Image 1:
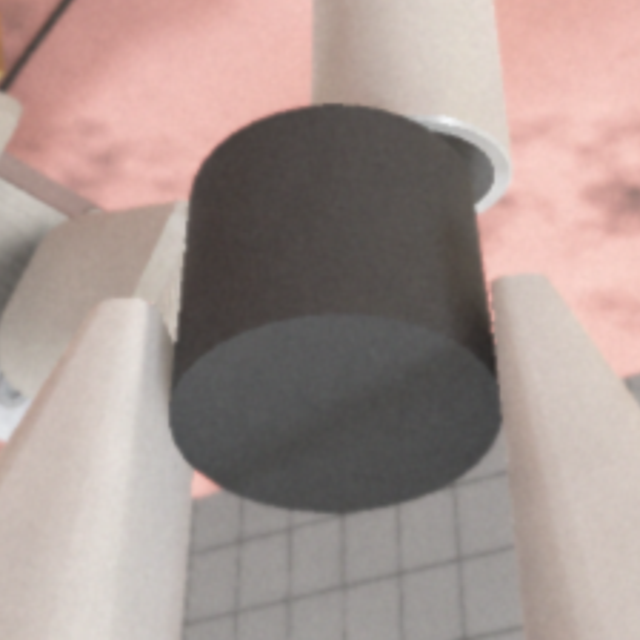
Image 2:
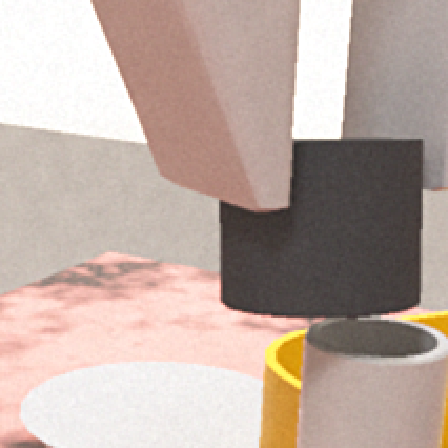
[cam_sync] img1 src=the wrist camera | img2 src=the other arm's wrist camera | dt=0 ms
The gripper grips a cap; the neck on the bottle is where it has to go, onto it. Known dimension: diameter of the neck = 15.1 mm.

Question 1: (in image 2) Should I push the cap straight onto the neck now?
Not yet. Swing the cap's tail end 5 degrees right and 8 degrees to the near side, pivoting on its leading end. Move the cap 6.2 mm right and 1.6 mm to the far side. Then slide it straight on.
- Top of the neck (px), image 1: [410, 178]
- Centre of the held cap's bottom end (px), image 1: [331, 203]
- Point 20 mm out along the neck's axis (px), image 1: [425, 461]
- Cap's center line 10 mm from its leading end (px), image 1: [334, 328]
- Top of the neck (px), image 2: [378, 336]
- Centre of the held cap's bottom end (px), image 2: [320, 303]
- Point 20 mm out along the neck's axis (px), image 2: [396, 142]
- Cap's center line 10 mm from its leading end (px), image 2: [320, 203]
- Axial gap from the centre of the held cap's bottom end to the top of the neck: 3.6 mm
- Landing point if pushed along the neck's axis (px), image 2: [317, 336]
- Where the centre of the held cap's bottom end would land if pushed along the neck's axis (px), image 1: [331, 159]
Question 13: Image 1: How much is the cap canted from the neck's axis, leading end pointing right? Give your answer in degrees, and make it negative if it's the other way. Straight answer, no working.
-1
